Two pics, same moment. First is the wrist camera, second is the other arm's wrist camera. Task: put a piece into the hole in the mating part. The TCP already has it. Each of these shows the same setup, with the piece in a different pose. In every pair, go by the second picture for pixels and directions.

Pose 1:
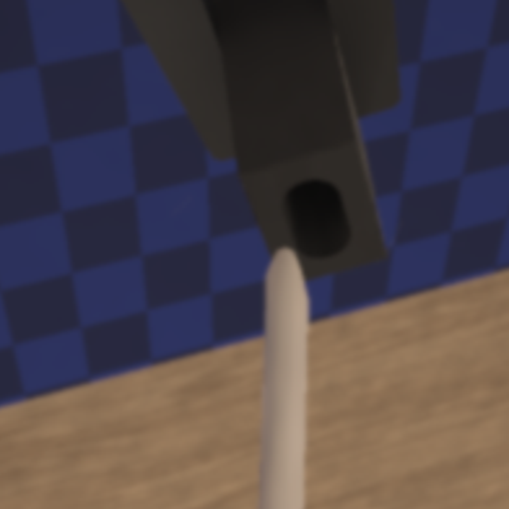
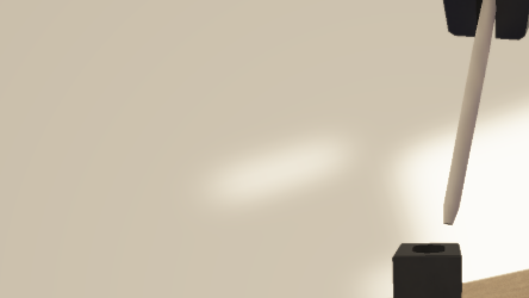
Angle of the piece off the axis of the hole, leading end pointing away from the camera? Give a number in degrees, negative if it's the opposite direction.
-9
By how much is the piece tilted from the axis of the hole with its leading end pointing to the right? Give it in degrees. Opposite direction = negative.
-11
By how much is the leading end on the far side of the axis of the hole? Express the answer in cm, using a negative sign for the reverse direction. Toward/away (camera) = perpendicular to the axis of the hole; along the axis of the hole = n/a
0.0

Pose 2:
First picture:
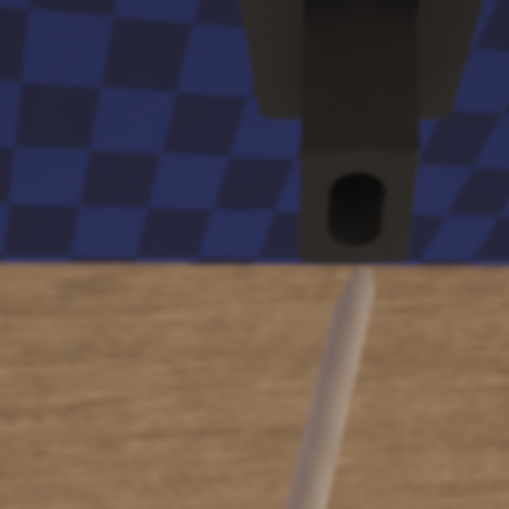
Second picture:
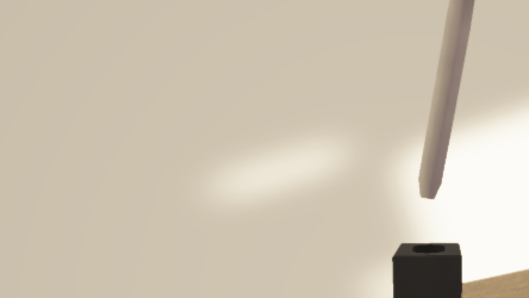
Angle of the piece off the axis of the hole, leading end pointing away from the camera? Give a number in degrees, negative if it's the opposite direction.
-3
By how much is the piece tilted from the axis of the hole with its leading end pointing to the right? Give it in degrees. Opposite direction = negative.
-11
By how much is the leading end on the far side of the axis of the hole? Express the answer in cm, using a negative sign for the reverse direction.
0.0

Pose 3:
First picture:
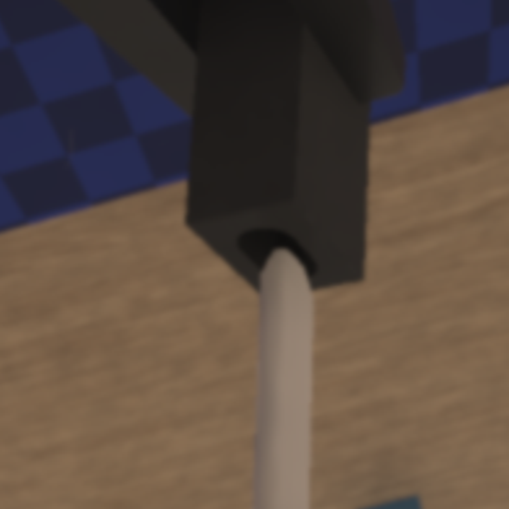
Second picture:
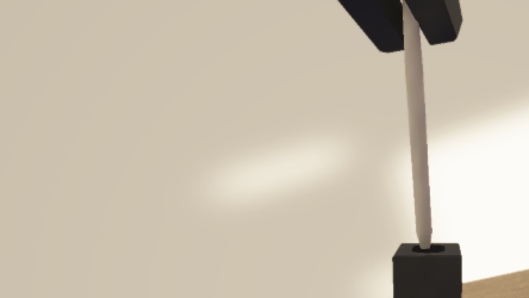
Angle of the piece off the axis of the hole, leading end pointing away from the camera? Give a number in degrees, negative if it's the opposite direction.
3
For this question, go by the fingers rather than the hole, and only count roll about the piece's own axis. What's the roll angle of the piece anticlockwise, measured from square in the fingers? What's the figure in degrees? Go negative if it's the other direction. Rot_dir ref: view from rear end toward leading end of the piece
27
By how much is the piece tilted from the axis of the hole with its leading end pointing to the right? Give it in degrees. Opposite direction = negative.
3
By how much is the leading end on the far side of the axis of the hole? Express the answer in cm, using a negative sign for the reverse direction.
0.1

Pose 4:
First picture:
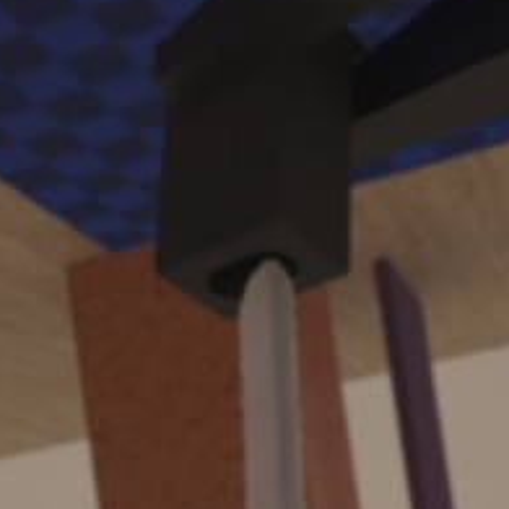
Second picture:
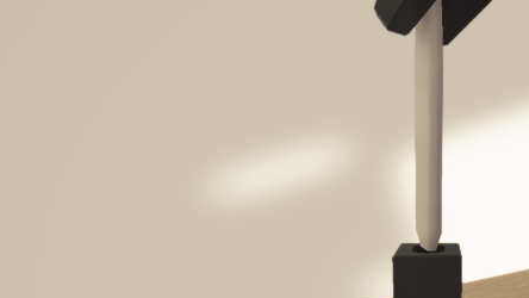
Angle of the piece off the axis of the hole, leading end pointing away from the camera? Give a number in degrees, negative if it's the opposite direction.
6
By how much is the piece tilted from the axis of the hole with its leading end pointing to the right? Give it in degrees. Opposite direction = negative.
0
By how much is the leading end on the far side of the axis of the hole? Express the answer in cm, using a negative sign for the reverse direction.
-0.2

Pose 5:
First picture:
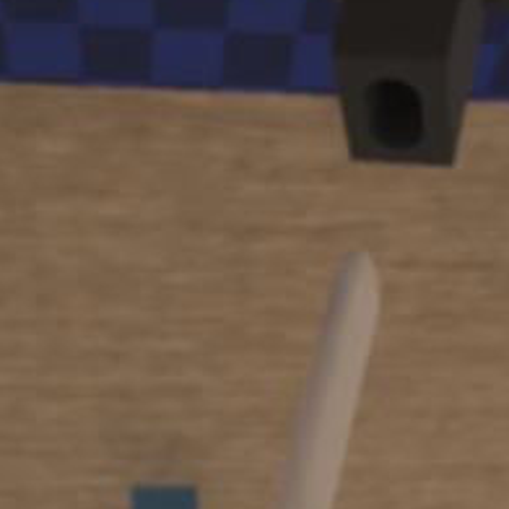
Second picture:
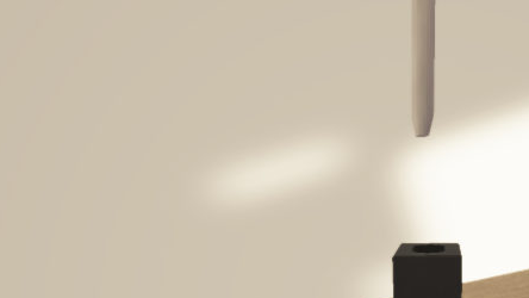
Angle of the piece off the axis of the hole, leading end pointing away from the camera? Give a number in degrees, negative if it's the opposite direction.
0
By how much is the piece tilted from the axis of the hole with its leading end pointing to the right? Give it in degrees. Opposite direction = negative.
-1
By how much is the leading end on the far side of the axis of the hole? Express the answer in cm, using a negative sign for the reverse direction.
-0.3

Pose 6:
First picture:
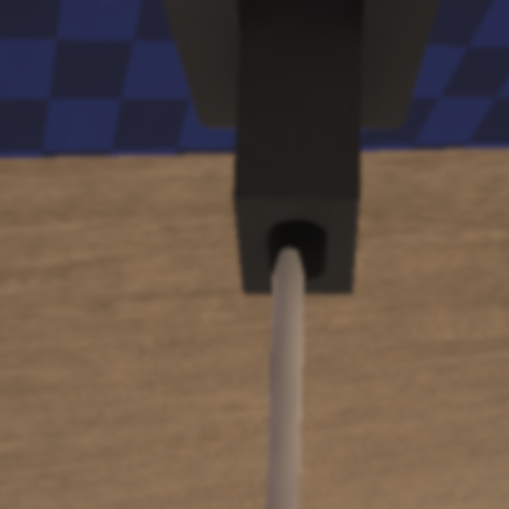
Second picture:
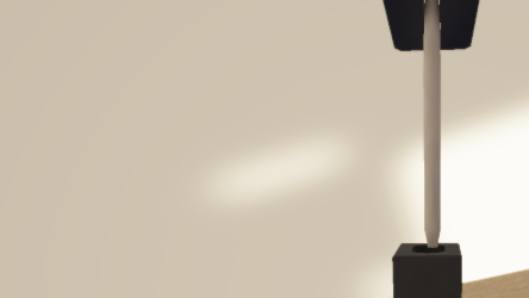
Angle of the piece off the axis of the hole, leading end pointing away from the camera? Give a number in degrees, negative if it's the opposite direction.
0
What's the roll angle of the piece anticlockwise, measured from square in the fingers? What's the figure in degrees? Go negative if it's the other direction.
0
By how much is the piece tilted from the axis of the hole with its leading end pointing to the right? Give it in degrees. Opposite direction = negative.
0
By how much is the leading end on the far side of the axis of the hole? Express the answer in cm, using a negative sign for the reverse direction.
0.2
